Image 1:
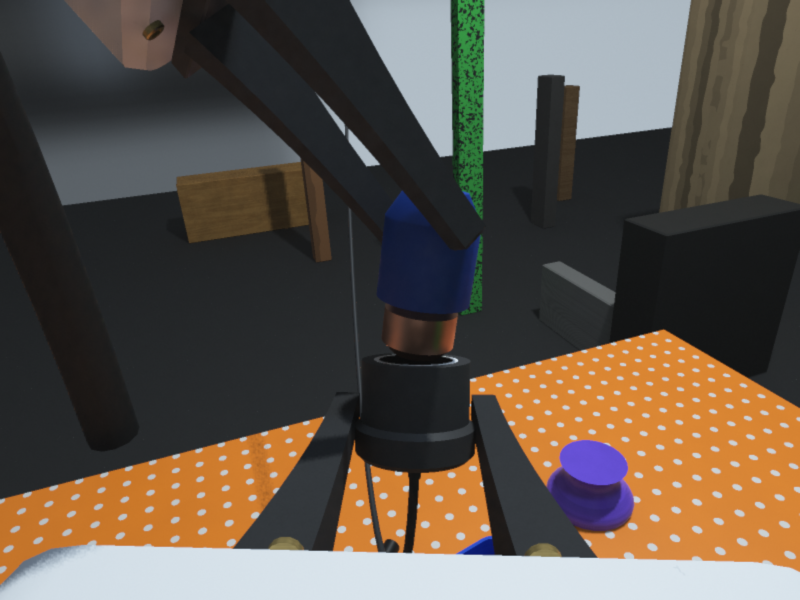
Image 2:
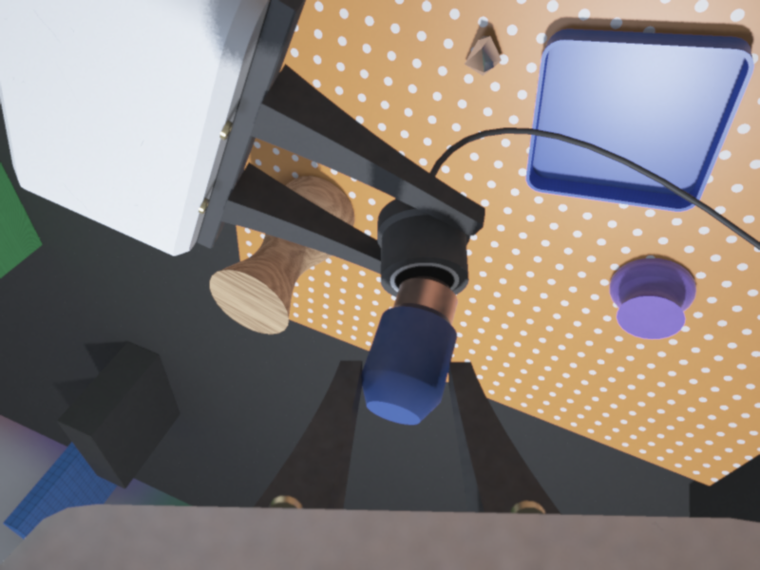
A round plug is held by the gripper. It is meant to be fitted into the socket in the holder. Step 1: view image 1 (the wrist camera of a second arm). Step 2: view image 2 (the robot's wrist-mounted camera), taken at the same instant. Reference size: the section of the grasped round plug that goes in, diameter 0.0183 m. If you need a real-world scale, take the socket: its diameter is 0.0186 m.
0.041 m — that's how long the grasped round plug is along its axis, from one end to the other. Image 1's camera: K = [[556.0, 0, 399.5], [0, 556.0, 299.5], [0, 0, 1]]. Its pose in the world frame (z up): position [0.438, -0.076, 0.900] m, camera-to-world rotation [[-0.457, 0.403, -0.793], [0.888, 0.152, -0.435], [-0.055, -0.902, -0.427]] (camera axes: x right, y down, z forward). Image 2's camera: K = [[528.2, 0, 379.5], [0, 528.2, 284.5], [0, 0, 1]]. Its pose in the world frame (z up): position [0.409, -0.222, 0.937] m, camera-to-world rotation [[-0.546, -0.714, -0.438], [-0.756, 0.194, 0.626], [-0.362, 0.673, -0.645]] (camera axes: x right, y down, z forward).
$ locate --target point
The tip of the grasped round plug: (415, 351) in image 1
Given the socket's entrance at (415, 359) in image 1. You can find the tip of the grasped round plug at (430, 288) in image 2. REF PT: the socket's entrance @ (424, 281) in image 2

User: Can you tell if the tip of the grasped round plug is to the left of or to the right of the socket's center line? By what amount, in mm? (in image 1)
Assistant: 0.0 mm

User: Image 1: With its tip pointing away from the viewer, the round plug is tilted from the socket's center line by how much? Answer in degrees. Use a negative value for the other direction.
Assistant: 14

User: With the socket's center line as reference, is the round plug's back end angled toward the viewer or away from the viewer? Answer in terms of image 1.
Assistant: Toward

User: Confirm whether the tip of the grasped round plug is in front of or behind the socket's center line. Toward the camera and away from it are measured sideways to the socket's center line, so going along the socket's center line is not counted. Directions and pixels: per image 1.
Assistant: Behind

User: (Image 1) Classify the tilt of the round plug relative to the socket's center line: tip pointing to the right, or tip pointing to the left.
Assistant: Left

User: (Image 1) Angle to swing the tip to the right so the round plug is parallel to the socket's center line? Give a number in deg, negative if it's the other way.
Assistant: 6

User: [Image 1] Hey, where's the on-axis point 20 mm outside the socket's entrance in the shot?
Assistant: (416, 279)

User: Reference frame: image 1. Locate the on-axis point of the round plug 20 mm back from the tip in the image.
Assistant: (426, 275)

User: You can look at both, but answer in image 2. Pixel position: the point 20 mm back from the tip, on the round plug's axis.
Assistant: (413, 345)

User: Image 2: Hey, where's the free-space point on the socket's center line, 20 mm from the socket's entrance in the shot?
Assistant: (425, 341)

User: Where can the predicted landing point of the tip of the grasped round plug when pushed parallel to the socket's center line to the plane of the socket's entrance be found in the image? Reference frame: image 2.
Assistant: (430, 282)

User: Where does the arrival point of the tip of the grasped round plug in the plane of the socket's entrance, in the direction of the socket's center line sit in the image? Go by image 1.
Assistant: (415, 358)

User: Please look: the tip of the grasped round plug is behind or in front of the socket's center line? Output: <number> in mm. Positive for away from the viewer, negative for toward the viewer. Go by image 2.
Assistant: 1.1

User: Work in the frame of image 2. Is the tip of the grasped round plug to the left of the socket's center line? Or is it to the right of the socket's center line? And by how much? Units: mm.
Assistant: 1.8 mm right

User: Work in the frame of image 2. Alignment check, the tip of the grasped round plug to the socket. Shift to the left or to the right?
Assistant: Left
